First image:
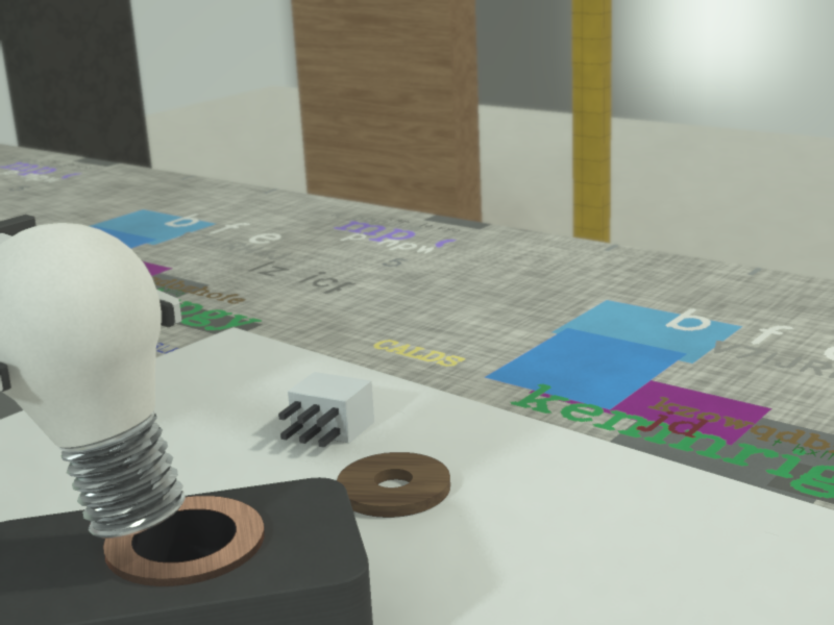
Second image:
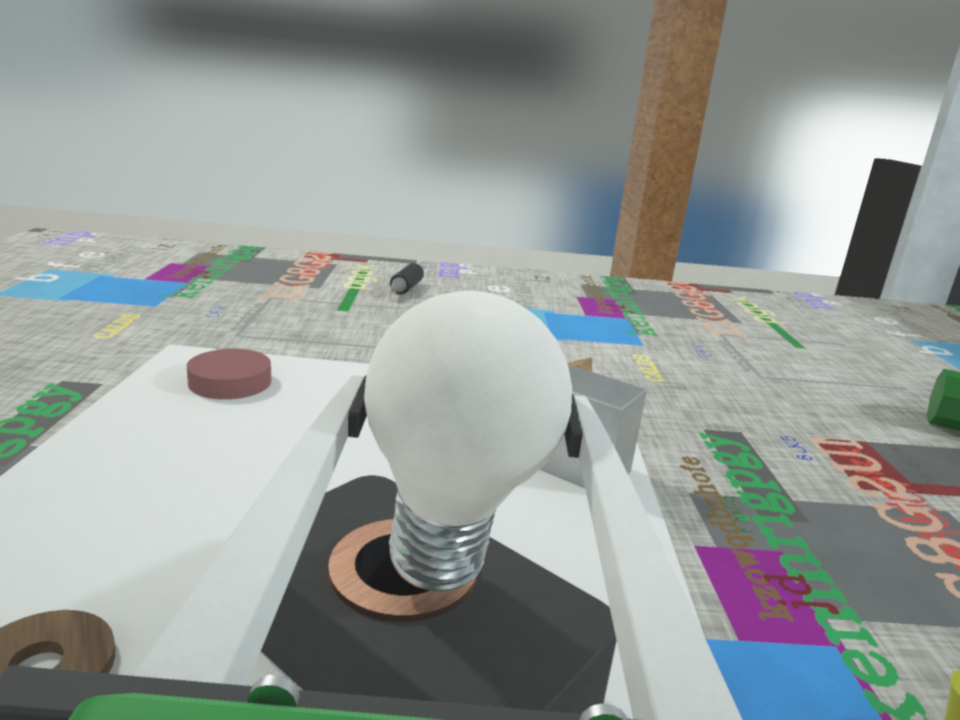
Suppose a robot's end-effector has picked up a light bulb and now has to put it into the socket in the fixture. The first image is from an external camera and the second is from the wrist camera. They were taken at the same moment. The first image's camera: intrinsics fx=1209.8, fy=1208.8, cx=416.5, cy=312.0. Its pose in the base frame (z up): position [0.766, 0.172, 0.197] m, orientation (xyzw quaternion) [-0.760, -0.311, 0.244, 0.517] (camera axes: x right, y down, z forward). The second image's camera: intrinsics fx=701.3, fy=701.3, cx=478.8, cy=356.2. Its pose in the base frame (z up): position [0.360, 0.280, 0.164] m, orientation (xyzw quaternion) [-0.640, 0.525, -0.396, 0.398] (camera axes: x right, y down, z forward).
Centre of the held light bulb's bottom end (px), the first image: (139, 515)
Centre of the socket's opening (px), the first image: (184, 534)
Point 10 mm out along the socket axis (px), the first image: (179, 501)
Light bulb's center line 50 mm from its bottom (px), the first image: (71, 335)
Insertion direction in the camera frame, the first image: [0.05, 0.94, 0.35]
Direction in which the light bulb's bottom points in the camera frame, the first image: [0.27, 0.93, 0.26]
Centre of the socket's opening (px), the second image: (403, 562)
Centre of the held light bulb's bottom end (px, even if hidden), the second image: (436, 553)
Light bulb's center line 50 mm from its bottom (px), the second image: (465, 410)
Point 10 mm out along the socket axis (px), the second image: (405, 532)
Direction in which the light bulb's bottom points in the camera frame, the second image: [-0.17, 0.81, 0.56]
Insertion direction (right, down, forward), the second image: [-0.09, 0.92, 0.37]
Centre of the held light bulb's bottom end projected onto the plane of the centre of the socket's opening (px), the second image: (434, 578)
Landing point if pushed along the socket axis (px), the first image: (143, 543)
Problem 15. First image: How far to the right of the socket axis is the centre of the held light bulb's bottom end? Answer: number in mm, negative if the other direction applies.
-10.6
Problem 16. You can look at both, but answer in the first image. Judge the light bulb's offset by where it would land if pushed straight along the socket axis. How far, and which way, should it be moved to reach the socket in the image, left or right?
10.6 mm right
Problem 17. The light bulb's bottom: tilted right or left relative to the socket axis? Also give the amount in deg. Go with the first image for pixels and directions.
Right, 11°
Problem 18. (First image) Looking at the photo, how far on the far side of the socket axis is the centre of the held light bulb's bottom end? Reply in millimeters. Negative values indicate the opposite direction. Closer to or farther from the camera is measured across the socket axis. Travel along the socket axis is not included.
-0.6
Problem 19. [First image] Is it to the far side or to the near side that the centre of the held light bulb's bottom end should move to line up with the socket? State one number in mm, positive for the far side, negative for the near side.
0.6
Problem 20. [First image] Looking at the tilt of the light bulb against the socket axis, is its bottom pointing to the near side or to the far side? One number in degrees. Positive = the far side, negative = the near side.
-8
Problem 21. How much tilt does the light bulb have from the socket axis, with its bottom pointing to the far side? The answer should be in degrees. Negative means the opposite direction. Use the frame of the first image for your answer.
-8
